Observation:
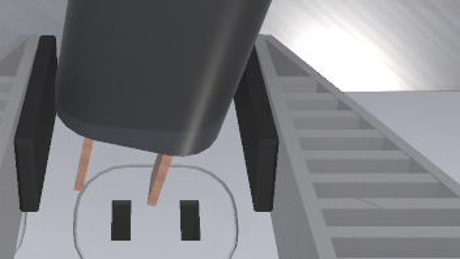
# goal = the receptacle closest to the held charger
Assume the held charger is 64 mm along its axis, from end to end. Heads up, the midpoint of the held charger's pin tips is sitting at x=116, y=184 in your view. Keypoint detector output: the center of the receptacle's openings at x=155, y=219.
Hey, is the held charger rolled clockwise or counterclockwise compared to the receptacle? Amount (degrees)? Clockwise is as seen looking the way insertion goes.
6.8 degrees clockwise
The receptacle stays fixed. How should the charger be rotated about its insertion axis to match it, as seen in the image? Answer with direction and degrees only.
counterclockwise 6.8 degrees
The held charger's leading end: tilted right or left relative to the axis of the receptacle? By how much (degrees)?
10.5 degrees left
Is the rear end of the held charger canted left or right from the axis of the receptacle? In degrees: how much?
10.5 degrees right
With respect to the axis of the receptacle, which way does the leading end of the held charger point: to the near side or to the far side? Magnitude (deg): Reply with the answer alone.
2.9 degrees to the near side
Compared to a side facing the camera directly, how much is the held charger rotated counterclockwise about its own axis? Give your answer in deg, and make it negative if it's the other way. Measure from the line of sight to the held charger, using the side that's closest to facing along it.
4.6
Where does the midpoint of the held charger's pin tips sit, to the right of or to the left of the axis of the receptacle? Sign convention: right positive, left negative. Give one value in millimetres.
-6.8
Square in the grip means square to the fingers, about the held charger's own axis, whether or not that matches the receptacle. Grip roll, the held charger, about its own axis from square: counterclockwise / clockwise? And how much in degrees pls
6.6 degrees clockwise
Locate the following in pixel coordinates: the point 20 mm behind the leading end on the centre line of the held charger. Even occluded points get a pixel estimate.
x=136, y=110
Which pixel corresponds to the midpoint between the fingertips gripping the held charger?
x=146, y=66
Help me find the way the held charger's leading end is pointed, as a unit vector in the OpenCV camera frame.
[-0.18, 0.68, 0.71]
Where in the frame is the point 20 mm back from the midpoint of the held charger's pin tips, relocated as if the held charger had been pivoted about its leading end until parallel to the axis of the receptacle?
x=113, y=115
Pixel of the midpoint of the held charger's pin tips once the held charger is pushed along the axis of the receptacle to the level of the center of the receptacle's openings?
x=118, y=220
